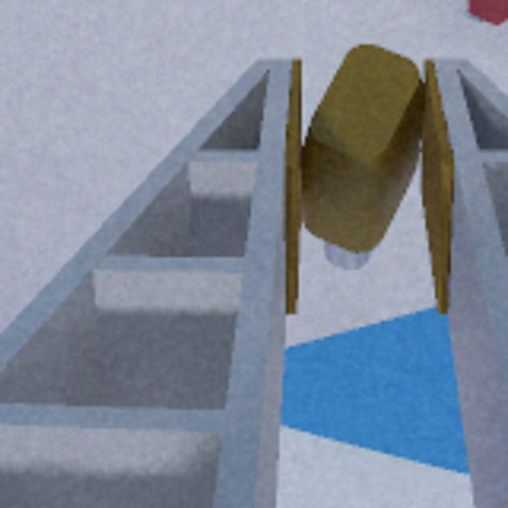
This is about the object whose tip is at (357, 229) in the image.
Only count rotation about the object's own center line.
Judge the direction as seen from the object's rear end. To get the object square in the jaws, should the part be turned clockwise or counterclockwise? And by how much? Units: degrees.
counterclockwise, 25.1 degrees
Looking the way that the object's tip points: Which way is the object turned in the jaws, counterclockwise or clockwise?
clockwise
